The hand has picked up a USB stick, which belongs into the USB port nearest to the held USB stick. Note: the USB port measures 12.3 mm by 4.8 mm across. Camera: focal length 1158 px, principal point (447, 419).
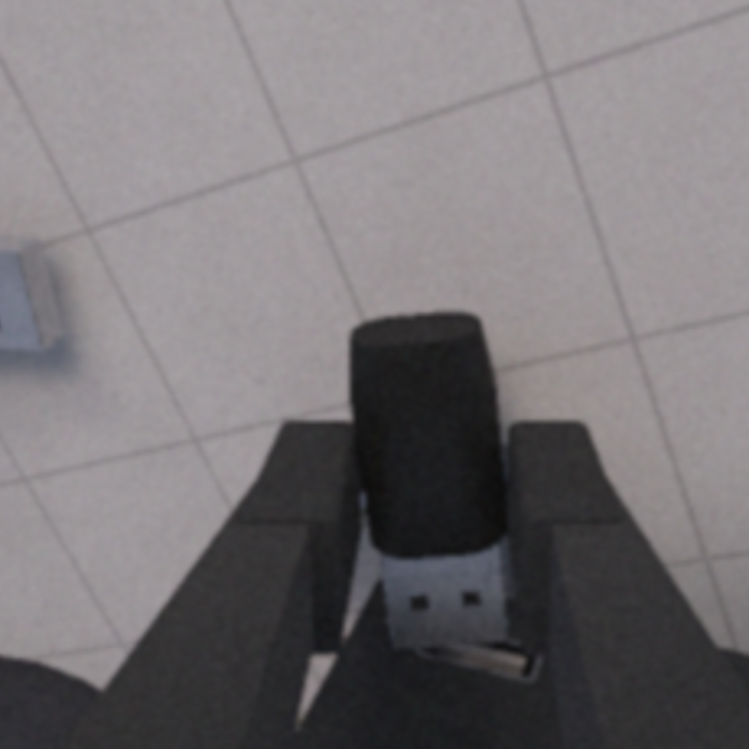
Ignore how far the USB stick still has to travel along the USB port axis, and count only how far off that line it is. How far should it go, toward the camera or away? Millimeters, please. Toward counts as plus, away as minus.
-1.6 mm

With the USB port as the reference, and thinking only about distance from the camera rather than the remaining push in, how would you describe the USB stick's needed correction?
Further from the camera

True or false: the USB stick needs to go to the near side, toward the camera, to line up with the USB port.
False

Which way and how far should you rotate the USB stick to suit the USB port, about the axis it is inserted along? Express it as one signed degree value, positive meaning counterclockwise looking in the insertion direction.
-15°

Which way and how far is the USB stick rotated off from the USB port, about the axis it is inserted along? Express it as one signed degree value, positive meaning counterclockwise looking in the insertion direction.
+15°

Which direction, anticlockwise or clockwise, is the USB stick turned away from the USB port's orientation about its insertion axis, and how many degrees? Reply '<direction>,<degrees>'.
anticlockwise,15

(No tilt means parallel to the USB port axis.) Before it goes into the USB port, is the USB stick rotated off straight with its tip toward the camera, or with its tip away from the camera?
It's rotated with its tip toward the camera.

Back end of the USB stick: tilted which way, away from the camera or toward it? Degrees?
Away from the camera, 6°

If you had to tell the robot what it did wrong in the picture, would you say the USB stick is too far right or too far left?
I'd say it's too far left.

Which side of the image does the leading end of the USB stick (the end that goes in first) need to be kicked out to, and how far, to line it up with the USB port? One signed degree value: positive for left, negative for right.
10°

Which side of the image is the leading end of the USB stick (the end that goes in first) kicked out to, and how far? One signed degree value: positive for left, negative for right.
-10°

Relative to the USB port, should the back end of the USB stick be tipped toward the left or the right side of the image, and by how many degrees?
Toward the right side, 10 degrees
